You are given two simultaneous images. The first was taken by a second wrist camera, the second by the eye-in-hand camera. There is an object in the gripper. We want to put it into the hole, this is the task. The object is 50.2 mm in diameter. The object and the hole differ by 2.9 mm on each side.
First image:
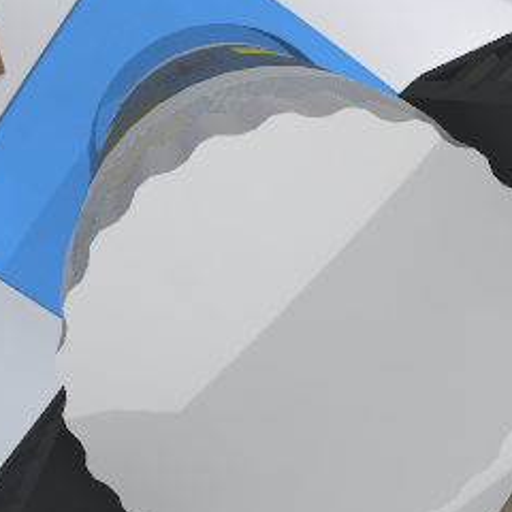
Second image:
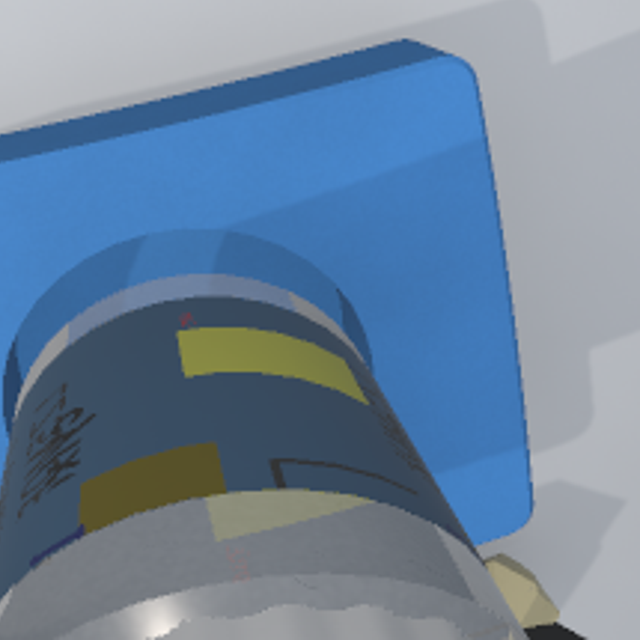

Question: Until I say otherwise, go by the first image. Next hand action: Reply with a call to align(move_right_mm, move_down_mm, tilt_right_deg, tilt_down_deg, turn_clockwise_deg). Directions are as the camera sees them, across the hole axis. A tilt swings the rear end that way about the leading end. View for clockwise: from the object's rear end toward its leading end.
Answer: align(-0.4, -0.5, 0, 0, 0)
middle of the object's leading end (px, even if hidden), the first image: [228, 169]
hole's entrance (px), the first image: [220, 155]
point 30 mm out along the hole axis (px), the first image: [238, 191]
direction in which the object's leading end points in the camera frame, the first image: [-0.01, -0.20, 0.98]
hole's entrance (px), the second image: [190, 402]
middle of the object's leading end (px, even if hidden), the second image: [195, 433]
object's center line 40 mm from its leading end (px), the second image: [226, 608]
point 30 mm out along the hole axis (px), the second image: [206, 509]
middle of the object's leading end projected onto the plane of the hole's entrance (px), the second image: [190, 398]
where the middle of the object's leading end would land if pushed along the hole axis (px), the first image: [222, 158]
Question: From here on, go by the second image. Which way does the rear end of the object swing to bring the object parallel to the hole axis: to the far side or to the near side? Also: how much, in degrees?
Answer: 0°
